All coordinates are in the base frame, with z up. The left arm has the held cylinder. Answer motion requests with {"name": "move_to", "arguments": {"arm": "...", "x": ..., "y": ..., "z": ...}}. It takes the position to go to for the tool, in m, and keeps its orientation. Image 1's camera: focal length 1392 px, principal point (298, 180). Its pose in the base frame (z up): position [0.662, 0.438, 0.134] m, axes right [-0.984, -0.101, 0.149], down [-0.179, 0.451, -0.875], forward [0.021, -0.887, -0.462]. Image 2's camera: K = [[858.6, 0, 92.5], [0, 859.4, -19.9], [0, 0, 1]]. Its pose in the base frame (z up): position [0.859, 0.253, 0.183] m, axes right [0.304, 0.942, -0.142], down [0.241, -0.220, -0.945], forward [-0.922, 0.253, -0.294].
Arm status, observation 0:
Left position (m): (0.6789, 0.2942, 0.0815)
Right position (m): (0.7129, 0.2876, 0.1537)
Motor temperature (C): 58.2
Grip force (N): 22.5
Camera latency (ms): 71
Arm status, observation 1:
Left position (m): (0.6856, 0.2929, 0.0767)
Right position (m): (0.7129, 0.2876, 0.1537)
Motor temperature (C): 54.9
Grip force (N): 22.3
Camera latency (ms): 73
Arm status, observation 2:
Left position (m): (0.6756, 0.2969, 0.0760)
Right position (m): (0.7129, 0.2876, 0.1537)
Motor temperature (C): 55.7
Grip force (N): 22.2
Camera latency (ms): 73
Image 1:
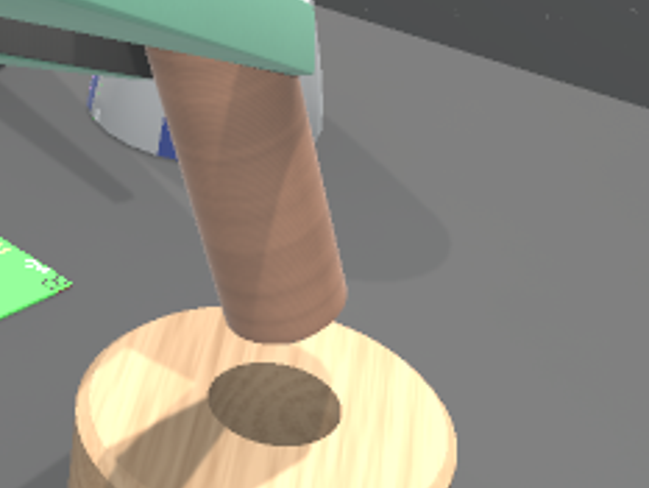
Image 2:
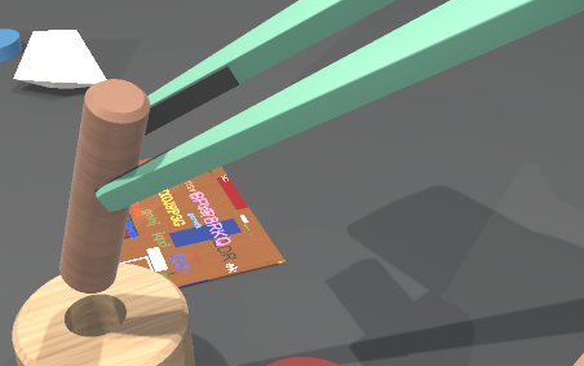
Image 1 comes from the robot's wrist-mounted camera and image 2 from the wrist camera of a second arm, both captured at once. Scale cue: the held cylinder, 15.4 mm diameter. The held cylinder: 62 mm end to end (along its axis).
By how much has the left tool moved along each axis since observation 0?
(-0.0033, 0.0027, -0.0055)
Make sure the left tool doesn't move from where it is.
{"name": "move_to", "arguments": {"arm": "left", "x": 0.6756, "y": 0.2969, "z": 0.0760}}
